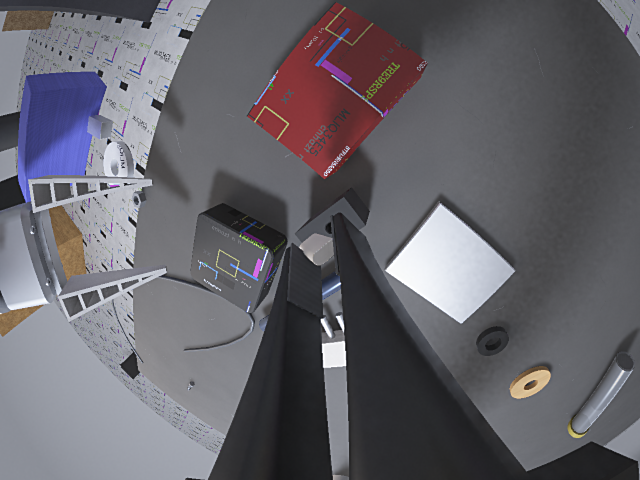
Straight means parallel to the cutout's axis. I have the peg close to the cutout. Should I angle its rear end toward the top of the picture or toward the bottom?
Bottom

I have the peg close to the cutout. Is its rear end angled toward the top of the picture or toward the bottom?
Top

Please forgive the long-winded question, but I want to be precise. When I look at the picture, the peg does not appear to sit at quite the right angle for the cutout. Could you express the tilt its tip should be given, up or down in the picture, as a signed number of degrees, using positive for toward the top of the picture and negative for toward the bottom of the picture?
+18°

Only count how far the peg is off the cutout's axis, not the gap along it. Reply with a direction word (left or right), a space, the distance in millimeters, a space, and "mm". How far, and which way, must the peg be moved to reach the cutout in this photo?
right 3 mm

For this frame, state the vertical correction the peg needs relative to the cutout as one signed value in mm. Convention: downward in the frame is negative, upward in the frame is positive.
-3 mm

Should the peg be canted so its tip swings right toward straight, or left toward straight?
Right
